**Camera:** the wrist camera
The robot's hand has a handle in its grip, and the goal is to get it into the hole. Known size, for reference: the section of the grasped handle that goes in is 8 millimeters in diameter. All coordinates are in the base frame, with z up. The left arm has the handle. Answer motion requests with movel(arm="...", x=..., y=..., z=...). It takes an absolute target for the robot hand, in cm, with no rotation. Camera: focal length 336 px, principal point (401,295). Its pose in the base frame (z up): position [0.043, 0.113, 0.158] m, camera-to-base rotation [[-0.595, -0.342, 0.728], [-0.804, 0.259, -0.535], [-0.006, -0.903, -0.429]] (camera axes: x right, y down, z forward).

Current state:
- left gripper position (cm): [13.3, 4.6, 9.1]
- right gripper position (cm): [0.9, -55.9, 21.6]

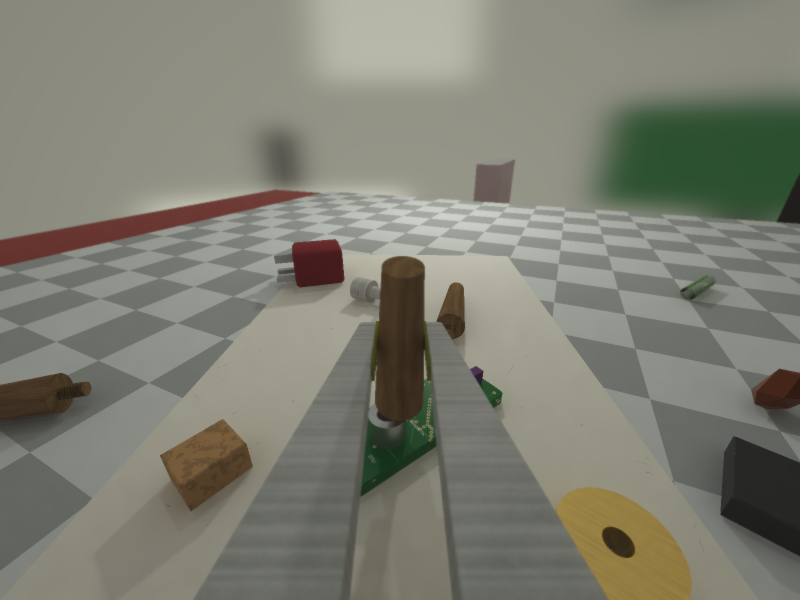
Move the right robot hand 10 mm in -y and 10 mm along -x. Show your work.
Now at [0.9, -55.9, 21.6]
Move by [-1.0, -1.0, 0.0]
x: 0.9 - 1.0 = -0.1
y: -55.9 - 1.0 = -56.9
z: 21.6 + 0.0 = 21.6
Answer: movel(arm="right", x=-0.1, y=-56.9, z=21.6)

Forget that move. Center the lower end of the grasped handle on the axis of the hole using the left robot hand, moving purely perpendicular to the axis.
movel(arm="left", x=13.8, y=4.9, z=9.1)
